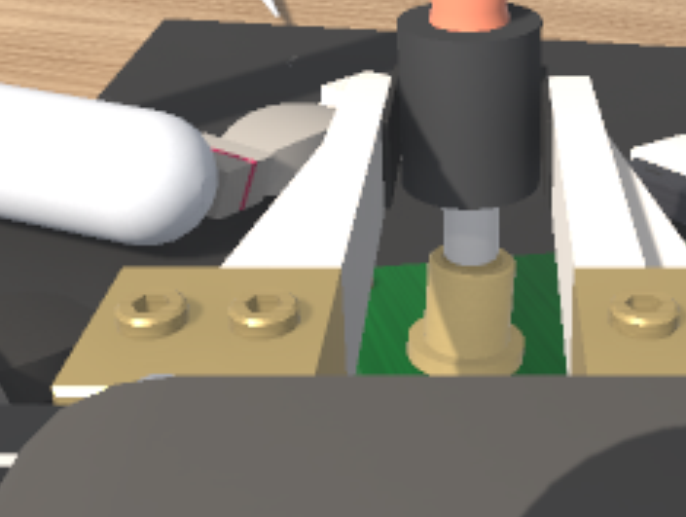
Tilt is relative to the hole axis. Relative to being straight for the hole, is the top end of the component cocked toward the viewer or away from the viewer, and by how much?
Toward the viewer, 4.1°
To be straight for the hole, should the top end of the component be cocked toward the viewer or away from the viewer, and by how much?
Away from the viewer, 4.1°
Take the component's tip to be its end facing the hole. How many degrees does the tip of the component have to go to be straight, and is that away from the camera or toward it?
4.1°, toward the camera
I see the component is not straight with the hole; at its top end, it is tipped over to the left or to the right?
It is tipped to the left.
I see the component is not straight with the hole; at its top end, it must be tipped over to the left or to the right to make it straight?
It must be tipped to the right.
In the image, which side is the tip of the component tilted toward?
Right
